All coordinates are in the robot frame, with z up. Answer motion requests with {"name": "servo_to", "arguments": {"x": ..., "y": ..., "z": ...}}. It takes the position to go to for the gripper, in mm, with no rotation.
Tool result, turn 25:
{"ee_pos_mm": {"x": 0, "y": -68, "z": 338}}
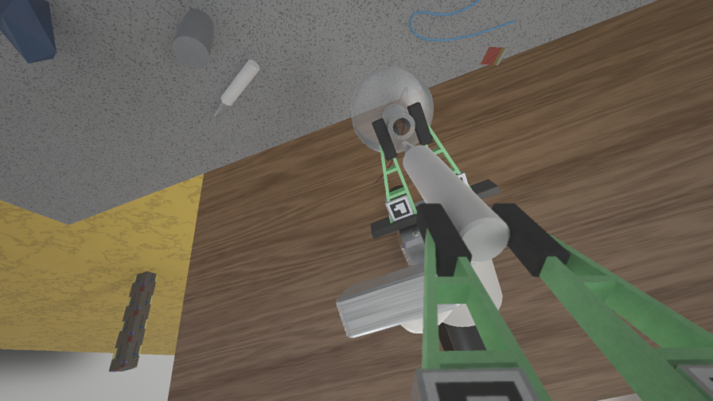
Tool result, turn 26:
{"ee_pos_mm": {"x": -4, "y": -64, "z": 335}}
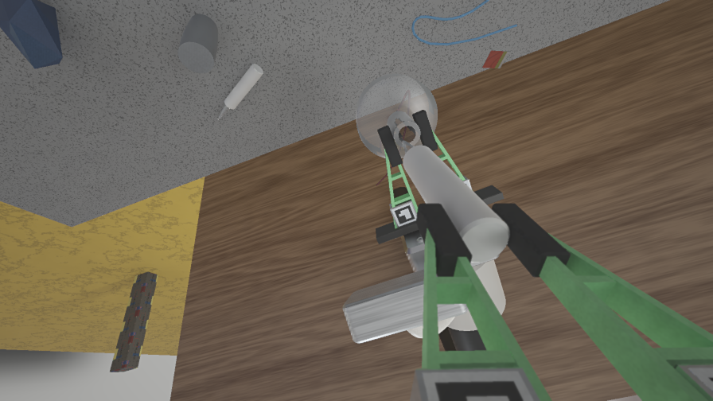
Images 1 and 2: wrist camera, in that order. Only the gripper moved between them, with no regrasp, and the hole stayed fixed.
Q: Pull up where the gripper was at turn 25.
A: {"x": 0, "y": -68, "z": 338}
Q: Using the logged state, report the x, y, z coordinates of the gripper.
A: {"x": -4, "y": -64, "z": 335}
